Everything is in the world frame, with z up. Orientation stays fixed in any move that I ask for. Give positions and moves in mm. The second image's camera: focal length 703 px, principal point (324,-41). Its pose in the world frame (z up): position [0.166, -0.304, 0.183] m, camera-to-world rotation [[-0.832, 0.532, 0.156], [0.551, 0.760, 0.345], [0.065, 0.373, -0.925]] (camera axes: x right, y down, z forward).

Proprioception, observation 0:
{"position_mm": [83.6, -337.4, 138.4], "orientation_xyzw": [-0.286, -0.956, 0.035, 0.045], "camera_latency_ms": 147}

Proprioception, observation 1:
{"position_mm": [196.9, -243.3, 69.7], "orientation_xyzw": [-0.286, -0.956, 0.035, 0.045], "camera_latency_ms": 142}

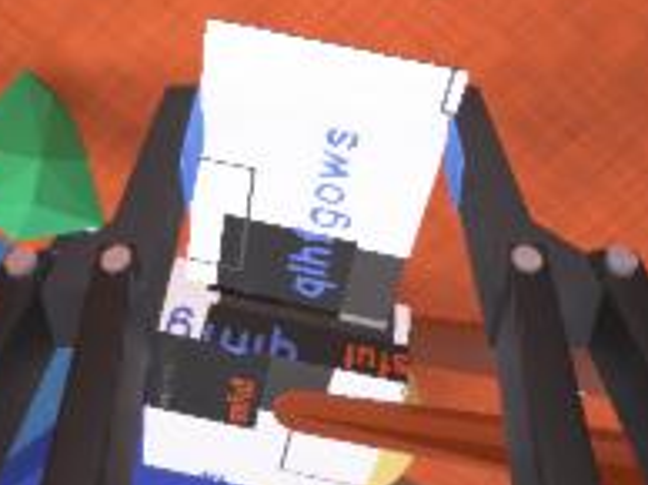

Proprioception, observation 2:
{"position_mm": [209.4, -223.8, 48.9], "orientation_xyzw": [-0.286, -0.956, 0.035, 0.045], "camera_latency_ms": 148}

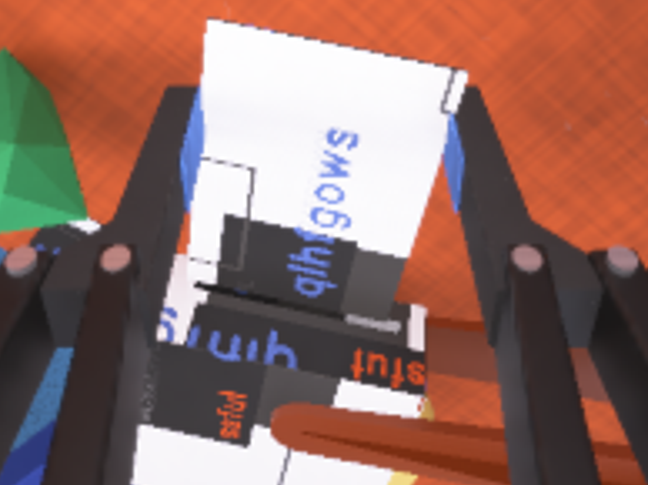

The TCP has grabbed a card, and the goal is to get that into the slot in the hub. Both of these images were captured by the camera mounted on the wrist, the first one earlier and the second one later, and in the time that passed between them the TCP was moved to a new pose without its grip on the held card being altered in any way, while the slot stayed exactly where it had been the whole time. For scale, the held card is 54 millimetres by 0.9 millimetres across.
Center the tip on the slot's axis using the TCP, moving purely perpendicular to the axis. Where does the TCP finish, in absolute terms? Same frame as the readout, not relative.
[207.1, -221.5, 49.8]
